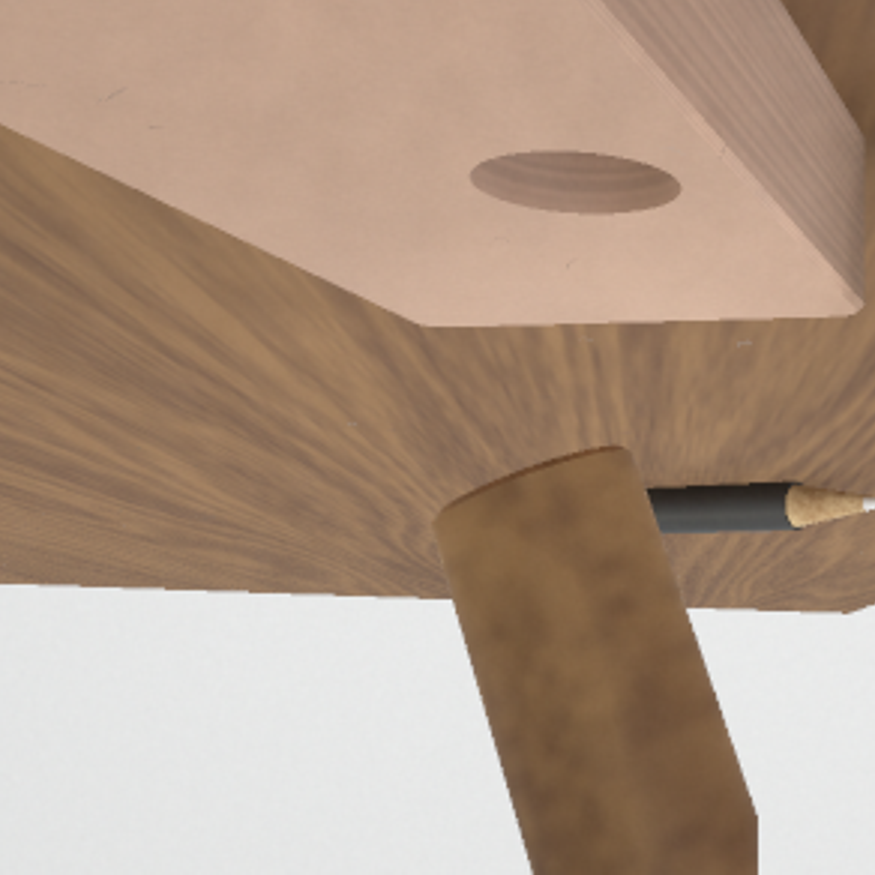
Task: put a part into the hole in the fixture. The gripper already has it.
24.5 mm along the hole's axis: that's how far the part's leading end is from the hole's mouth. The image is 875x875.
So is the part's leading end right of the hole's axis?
no

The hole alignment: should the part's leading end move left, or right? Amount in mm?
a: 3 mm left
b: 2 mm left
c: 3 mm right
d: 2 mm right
d

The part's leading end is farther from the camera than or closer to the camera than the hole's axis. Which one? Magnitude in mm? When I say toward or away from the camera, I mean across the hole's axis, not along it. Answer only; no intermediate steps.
10 mm closer

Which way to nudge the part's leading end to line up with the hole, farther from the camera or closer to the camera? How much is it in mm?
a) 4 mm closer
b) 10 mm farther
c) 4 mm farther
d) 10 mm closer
b

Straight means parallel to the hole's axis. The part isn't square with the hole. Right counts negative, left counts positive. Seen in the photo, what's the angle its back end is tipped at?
-22°

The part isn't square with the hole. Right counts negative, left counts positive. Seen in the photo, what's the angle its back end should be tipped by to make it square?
22°

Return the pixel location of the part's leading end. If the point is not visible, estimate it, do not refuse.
(531, 483)

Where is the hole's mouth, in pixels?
(576, 184)

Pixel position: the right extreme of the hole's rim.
(681, 191)

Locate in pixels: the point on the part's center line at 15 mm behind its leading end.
(601, 703)

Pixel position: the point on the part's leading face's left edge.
(436, 517)

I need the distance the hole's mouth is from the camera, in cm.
12.9 cm

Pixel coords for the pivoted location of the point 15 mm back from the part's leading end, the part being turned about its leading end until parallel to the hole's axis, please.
(512, 719)

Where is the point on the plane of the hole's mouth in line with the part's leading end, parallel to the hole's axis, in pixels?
(558, 143)
